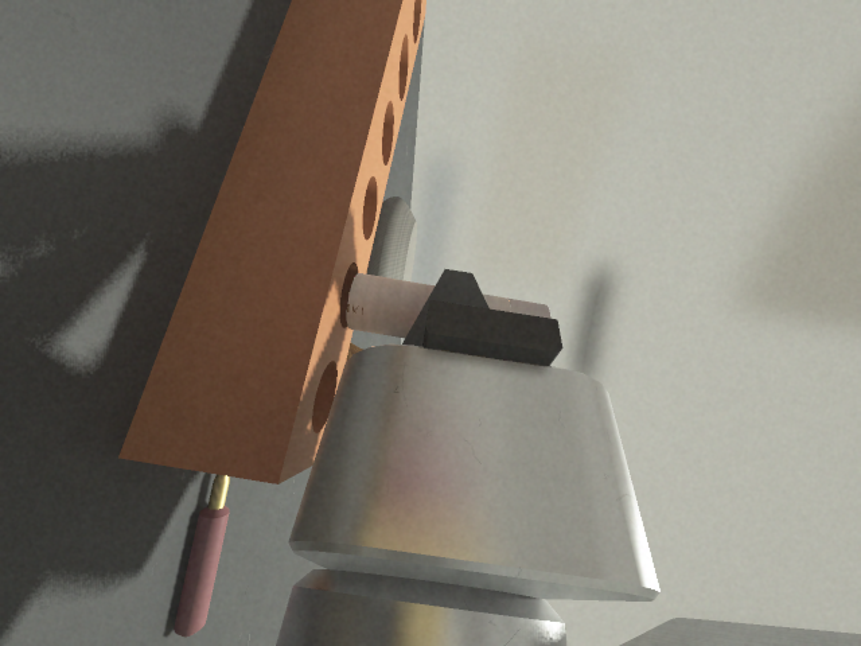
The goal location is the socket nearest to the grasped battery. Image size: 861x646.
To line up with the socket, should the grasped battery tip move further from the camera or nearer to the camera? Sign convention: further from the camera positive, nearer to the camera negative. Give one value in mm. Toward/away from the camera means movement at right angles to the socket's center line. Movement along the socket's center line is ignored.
-3.2

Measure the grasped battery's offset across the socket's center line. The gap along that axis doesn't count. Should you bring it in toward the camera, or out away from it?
In toward the camera

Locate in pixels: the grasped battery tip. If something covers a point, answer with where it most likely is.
[354, 301]

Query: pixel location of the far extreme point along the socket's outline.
[357, 296]

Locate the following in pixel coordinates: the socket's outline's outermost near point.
[341, 293]

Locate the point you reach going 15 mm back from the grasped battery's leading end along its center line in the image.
[394, 307]

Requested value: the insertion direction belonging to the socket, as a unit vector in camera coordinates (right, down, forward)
[-0.99, -0.17, -0.01]

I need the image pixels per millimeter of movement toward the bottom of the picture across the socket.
2.8

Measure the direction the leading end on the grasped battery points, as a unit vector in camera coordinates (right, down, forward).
[-0.99, -0.17, -0.01]

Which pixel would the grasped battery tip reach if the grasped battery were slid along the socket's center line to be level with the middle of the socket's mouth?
[351, 300]

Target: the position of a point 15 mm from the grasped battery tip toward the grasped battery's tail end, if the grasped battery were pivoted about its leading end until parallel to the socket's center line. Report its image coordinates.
[394, 307]

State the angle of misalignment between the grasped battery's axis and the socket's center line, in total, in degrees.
0.0°
